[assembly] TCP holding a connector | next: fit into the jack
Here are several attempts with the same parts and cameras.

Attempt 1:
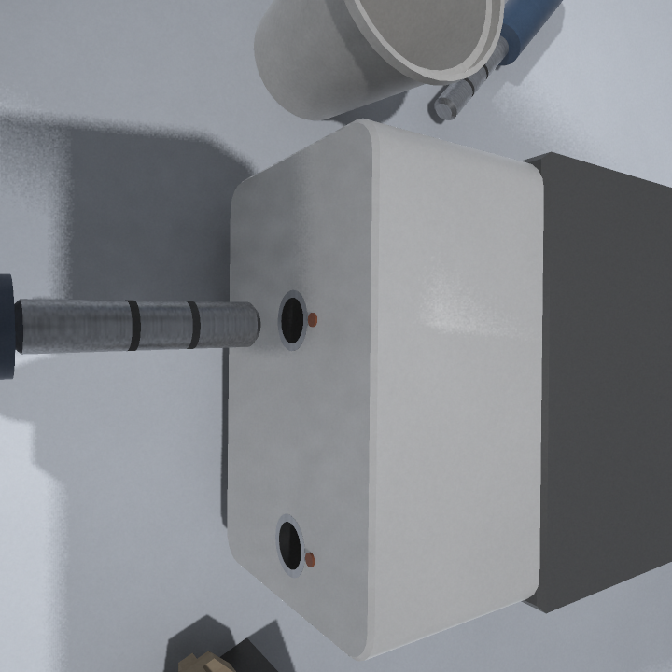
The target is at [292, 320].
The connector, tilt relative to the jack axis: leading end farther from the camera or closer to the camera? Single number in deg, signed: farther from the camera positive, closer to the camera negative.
0
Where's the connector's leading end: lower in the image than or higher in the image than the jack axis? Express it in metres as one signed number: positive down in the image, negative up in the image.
+0.0007
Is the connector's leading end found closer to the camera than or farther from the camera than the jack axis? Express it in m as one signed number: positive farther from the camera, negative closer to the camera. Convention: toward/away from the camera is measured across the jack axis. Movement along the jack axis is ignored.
-0.0013
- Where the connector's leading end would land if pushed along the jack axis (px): [296, 325]

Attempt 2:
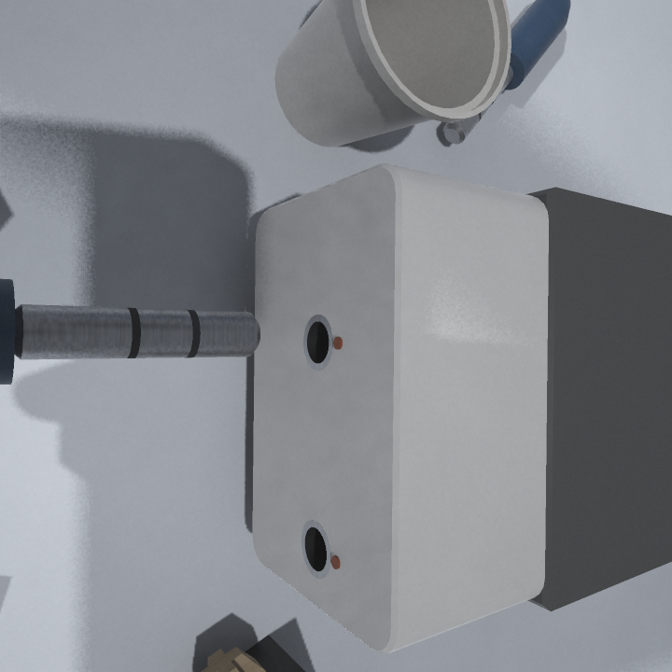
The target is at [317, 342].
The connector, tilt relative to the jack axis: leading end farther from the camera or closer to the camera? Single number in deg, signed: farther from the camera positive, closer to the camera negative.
0
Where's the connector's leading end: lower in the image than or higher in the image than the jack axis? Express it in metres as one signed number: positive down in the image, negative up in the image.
-0.0012
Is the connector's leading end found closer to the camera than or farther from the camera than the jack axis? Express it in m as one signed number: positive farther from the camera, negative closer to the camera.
-0.0056
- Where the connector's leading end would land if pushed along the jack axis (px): [336, 335]

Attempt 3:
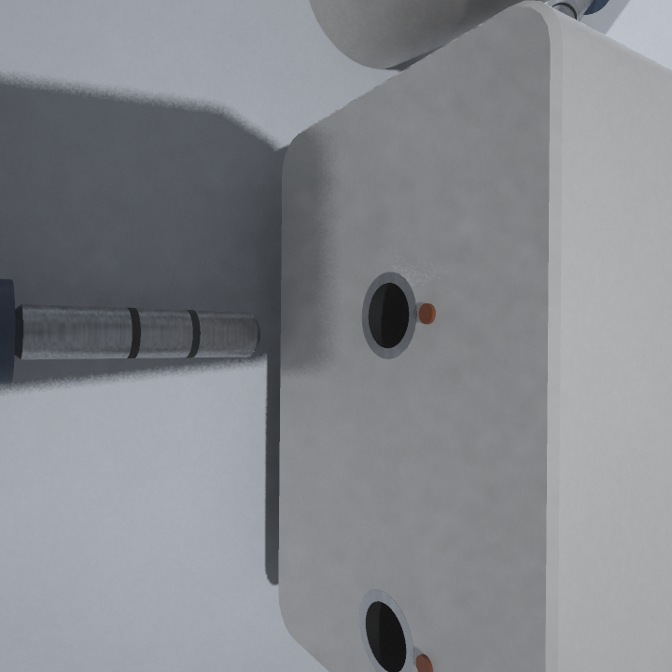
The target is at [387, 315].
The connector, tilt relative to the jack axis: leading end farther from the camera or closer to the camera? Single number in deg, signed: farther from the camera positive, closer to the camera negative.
0
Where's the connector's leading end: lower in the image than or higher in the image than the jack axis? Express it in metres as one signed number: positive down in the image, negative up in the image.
+0.0026
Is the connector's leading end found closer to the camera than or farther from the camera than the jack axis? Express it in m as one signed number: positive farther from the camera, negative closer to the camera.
+0.0266
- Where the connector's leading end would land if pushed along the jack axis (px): [272, 334]

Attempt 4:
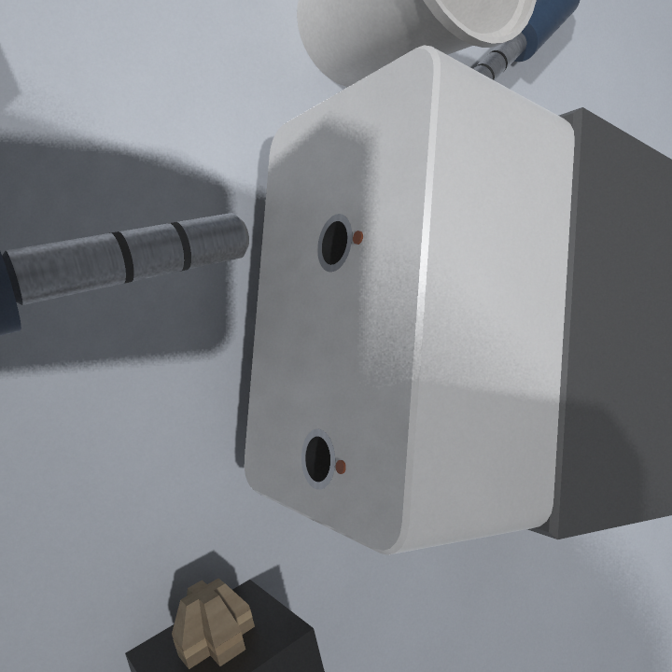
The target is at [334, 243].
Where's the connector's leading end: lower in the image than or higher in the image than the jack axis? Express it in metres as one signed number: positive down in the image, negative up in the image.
+0.0017
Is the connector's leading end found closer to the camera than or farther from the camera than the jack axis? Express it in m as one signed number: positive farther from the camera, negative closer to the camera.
-0.0005
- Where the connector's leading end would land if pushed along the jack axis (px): [333, 254]
